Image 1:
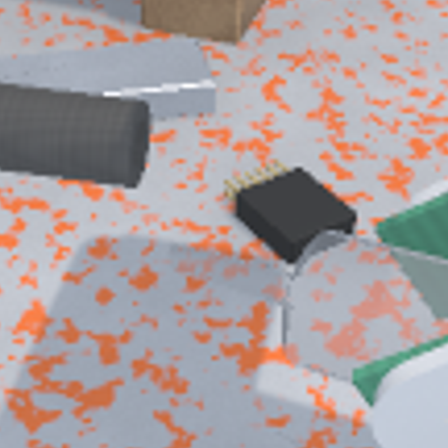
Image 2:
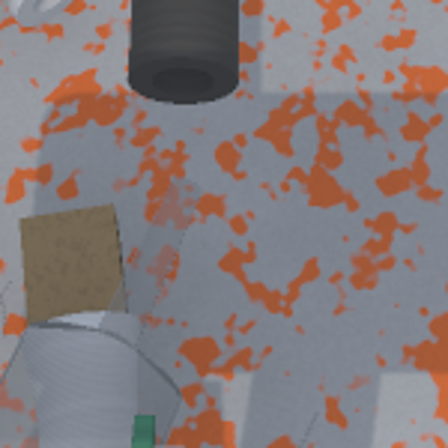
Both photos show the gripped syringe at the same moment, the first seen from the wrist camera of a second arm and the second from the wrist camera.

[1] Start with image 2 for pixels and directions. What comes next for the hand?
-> Swing the gripped syringe's back end 21 degrees right and 7 degrees away from the camera, pivoting on its tip. Move the gripped syringe 0.8 mm left and 17.4 mm toward the camera. Then guide it straight in.

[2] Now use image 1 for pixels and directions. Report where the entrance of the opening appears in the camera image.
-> (139, 144)

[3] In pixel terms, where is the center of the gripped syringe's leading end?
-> (174, 256)

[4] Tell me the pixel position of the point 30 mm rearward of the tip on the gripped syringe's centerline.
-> (373, 314)

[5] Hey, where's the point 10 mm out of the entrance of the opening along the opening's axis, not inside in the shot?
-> (216, 154)

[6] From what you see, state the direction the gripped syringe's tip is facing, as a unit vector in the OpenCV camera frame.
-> [-0.85, -0.18, 0.49]

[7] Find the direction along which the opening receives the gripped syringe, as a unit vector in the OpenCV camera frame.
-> [-0.98, -0.12, 0.13]

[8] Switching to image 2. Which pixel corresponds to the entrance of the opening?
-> (183, 81)

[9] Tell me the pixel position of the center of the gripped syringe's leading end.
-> (187, 186)

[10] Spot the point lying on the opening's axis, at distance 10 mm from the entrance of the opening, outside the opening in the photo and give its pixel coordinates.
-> (180, 175)

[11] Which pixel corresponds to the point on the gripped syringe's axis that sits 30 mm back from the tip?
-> (67, 443)

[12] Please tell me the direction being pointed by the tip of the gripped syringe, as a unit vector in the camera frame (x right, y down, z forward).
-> [0.36, -0.70, 0.62]

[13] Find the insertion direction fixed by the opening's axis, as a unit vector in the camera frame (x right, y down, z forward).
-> [0.00, -0.84, 0.55]

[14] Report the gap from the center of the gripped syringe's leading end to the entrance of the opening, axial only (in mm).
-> 4.5 mm

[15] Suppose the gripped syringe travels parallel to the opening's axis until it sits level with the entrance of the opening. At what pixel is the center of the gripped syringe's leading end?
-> (188, 147)

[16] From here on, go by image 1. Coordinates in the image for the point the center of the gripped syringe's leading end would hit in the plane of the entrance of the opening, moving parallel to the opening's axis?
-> (142, 252)
